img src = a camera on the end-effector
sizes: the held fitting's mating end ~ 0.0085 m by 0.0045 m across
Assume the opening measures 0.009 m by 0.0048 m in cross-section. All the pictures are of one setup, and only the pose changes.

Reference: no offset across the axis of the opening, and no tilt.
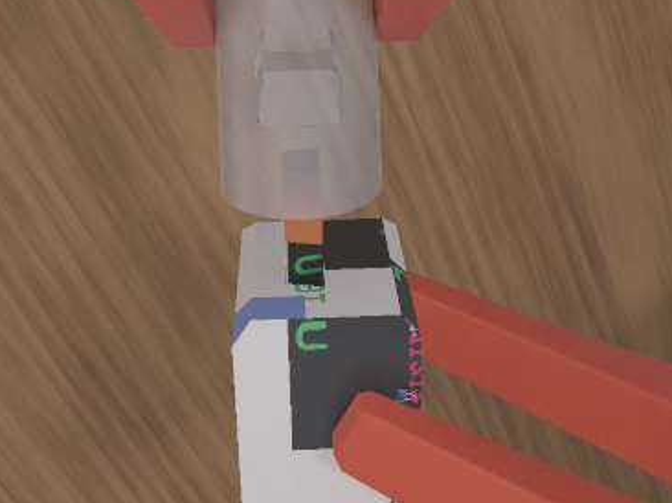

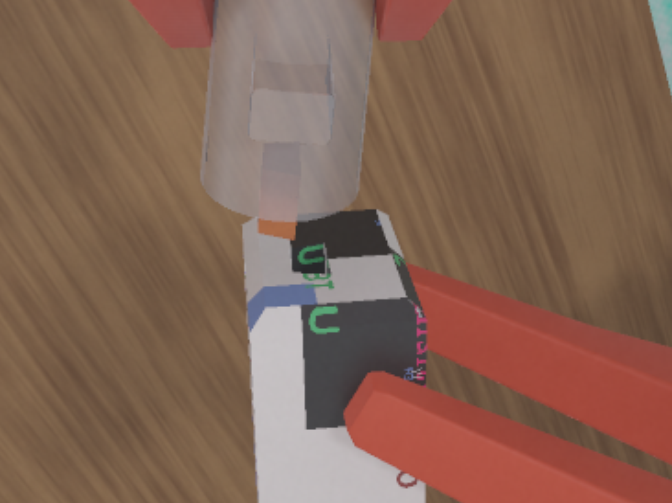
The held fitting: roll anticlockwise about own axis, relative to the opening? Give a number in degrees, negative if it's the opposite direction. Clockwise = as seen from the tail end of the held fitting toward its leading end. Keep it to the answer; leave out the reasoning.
-4
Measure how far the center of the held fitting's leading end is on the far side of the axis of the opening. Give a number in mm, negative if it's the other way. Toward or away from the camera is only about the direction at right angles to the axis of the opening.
-3.7
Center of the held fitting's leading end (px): [276, 221]
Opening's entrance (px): [309, 259]
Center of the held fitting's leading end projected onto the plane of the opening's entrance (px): [278, 274]
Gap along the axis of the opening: 7.4 mm

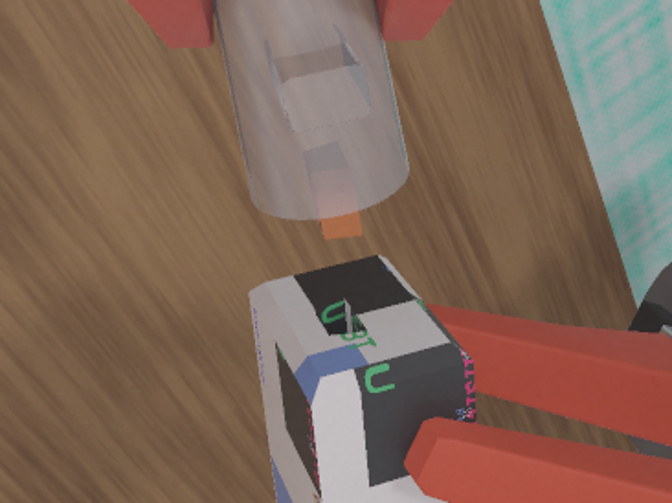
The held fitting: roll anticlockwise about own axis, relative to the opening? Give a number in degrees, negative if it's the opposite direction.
-9
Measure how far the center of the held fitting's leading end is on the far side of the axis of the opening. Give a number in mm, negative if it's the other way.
-4.3
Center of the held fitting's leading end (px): [338, 224]
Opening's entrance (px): [338, 318]
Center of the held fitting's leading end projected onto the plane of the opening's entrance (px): [349, 335]
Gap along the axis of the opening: 15.7 mm

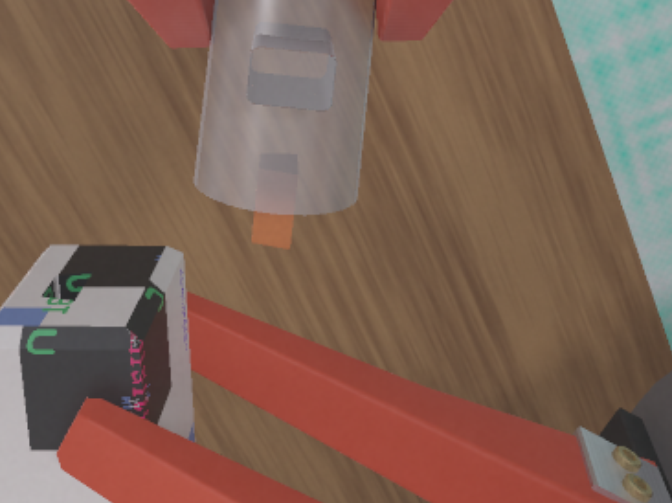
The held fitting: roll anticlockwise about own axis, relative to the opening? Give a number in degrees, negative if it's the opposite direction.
+5
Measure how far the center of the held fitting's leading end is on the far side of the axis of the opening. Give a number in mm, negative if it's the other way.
-18.2
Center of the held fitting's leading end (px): [270, 235]
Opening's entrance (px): [66, 285]
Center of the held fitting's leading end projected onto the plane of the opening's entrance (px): [274, 329]
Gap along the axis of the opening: 12.3 mm

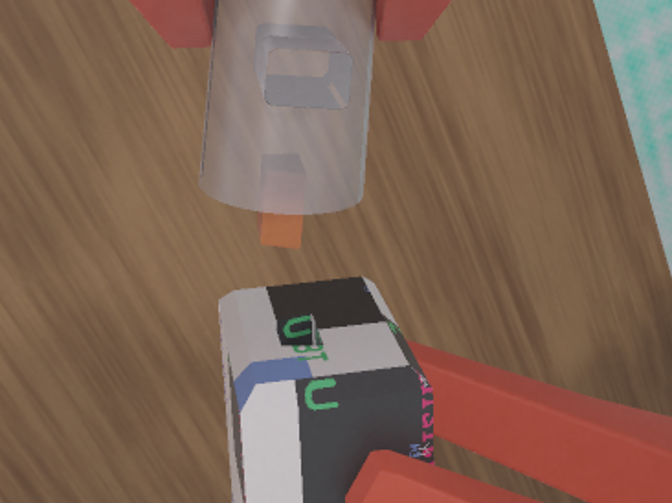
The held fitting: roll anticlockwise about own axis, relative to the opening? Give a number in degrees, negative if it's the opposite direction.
-2
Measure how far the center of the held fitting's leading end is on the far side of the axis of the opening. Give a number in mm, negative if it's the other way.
+2.3
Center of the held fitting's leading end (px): [277, 236]
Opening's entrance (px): [297, 330]
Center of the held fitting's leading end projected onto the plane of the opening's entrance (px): [282, 323]
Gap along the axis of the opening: 11.2 mm

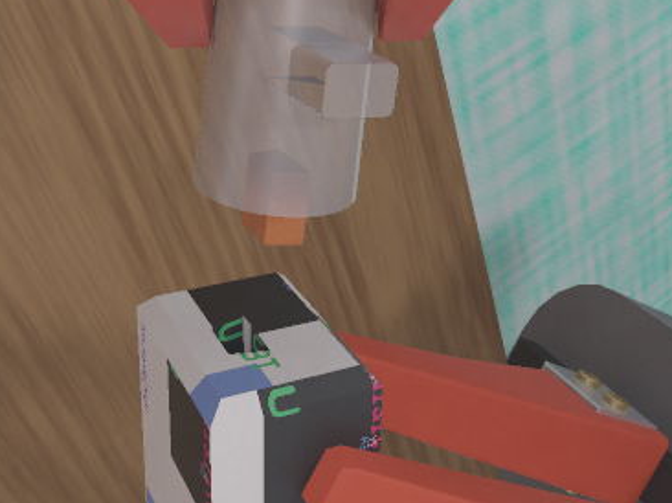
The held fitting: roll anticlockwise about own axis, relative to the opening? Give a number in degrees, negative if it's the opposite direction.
+4
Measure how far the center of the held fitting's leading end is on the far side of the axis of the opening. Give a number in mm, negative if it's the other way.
+1.8
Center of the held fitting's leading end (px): [269, 232]
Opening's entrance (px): [237, 336]
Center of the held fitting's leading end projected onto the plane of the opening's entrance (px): [269, 328]
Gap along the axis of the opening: 12.9 mm

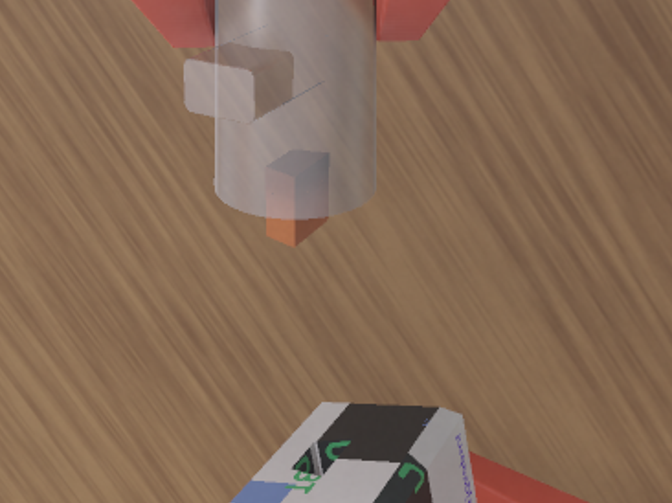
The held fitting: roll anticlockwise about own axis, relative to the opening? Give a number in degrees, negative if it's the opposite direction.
-3
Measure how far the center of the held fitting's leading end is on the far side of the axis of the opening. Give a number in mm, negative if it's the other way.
+3.9
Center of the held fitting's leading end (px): [295, 230]
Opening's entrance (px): [320, 456]
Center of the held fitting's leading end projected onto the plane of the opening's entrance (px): [334, 437]
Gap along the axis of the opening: 27.2 mm

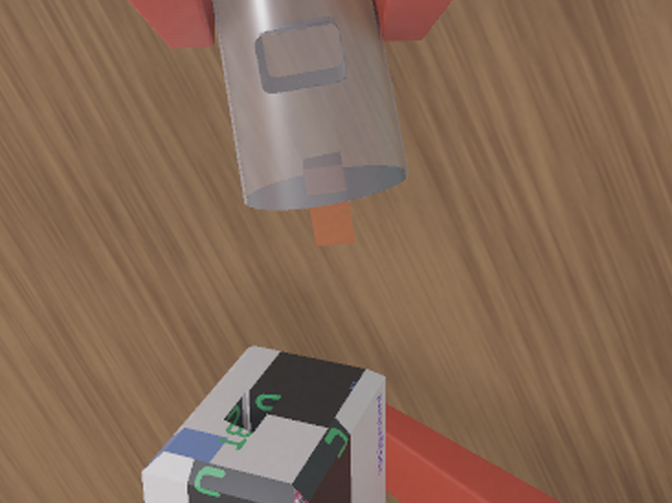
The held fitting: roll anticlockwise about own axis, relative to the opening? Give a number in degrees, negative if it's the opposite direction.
+24
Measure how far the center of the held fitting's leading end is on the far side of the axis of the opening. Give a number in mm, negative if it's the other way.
-5.4
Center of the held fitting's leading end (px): [335, 236]
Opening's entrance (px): [251, 409]
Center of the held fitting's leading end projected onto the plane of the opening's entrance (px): [339, 430]
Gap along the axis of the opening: 26.8 mm
